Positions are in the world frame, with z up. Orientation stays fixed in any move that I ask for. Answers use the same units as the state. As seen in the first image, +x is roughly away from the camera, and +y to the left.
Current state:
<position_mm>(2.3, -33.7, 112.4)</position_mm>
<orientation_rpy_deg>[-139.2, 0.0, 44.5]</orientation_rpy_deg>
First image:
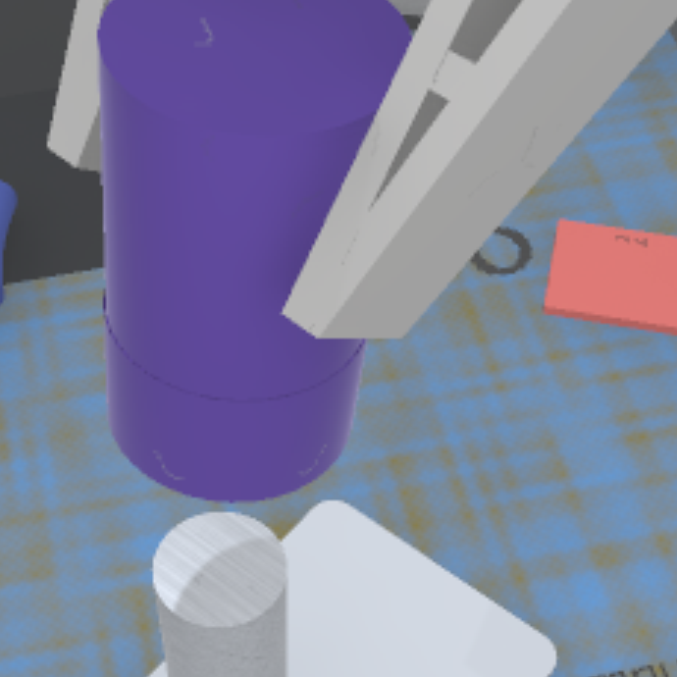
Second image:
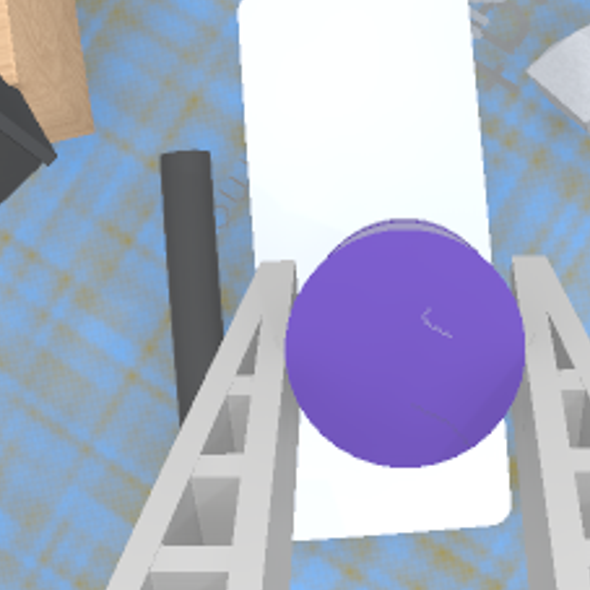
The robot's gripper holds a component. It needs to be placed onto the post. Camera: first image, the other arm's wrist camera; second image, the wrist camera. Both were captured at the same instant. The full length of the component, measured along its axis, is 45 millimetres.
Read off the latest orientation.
[-139.2, 0.0, 44.5]
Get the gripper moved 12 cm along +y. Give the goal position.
(2.3, 86.3, 112.4)
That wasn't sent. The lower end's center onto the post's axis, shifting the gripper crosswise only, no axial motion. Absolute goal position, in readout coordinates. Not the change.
(-0.6, -31.5, 112.4)
